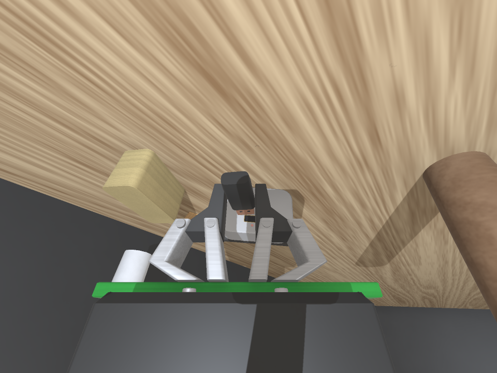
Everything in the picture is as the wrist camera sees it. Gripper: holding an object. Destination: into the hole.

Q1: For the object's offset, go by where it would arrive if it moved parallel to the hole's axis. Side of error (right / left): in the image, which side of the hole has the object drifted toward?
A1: Left
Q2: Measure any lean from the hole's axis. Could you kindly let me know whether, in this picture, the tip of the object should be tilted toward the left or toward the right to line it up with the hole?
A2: The tip should be tilted toward the left.
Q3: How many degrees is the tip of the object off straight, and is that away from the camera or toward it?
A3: 2.5°, away from the camera
